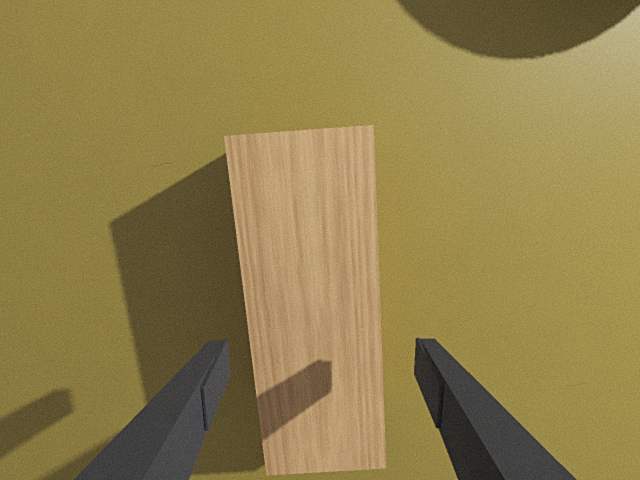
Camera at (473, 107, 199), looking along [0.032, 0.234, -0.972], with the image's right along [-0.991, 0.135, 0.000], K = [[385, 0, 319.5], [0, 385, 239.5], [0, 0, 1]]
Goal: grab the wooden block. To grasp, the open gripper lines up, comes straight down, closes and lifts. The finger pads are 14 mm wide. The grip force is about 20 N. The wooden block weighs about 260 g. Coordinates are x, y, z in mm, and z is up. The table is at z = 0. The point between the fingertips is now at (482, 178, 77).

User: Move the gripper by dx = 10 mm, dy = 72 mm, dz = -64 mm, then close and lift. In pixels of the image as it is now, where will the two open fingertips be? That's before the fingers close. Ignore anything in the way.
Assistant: (262, 412) and (379, 411)

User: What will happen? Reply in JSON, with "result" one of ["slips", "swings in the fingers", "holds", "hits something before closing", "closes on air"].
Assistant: {"result": "holds"}

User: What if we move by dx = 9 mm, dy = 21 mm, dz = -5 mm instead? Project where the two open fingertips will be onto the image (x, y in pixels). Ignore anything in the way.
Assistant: (220, 402) and (392, 400)

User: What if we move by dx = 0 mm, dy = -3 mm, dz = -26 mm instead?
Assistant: (242, 316) and (398, 315)

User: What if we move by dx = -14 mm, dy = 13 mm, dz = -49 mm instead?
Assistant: (285, 323) and (421, 322)

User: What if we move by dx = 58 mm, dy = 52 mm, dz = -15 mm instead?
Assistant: (127, 463) and (280, 462)

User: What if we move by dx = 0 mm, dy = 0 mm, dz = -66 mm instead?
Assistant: (258, 289) and (384, 288)

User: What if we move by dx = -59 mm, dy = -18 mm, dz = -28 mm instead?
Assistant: (380, 264) and (540, 263)

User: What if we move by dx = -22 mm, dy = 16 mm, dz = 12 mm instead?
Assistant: (296, 412) and (494, 410)

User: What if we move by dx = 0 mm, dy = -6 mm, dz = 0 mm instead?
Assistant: (226, 343) and (413, 341)
